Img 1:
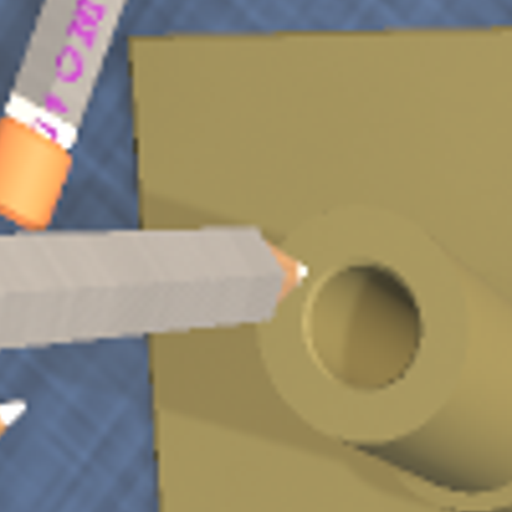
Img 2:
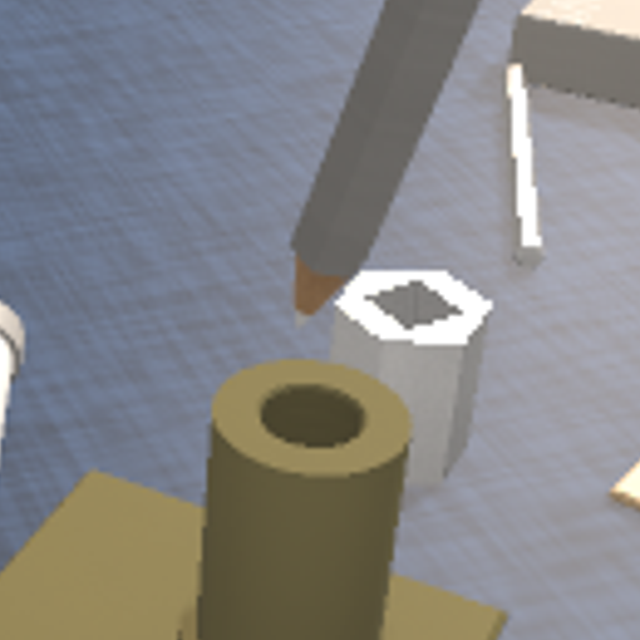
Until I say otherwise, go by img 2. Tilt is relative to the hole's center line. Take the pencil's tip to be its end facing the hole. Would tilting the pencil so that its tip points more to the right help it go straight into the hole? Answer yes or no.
yes
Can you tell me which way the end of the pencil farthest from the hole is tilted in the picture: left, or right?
Right
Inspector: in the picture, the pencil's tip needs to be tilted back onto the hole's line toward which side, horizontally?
Right
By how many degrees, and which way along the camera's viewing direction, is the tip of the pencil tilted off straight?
10.9° away from the camera
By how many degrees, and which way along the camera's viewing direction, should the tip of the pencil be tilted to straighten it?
10.9° toward the camera
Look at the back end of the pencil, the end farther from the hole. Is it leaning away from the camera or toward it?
Toward it
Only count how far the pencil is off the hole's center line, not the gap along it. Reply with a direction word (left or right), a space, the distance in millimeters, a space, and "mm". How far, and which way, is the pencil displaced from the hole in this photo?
left 2.3 mm
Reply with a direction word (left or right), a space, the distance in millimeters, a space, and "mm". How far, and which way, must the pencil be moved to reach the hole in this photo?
right 2.3 mm
